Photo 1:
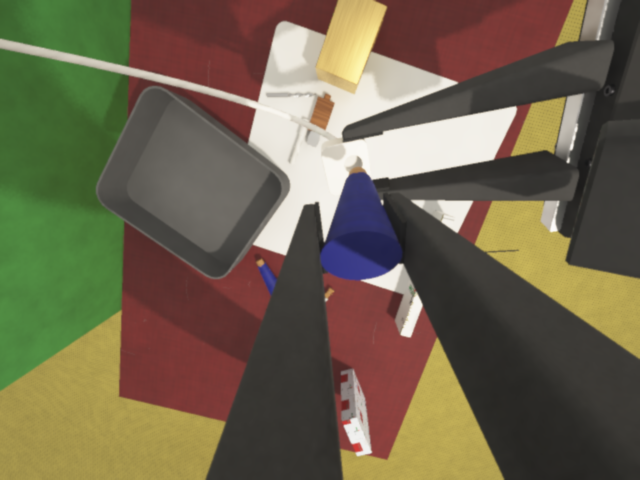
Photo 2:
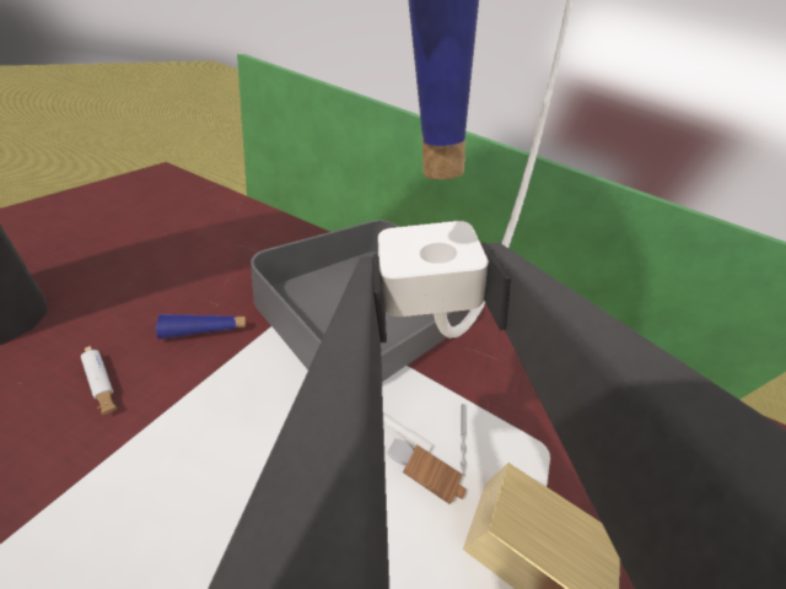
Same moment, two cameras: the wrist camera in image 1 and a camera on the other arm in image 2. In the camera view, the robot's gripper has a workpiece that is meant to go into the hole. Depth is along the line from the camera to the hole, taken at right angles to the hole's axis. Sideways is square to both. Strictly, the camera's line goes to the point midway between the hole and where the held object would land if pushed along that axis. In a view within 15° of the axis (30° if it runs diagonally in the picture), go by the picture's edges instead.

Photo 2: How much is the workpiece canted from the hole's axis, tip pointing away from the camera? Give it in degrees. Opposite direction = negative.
-5.3
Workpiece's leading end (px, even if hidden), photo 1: [357, 175]
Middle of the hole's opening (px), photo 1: [353, 164]
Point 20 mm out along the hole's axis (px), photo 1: [356, 175]
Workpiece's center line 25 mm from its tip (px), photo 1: [358, 195]
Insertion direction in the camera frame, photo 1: [0.01, -0.54, 0.84]
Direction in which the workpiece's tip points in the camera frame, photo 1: [0.10, -0.55, 0.83]
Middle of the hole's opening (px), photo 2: [438, 252]
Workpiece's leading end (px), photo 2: [443, 173]
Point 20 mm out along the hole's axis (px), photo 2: [438, 190]
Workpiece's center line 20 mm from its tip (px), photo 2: [443, 83]
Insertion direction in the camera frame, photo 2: [0.09, 0.75, 0.65]
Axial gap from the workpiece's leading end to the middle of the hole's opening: 24.7 mm
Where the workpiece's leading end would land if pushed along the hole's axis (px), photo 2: [442, 252]
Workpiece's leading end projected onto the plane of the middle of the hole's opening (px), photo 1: [353, 162]
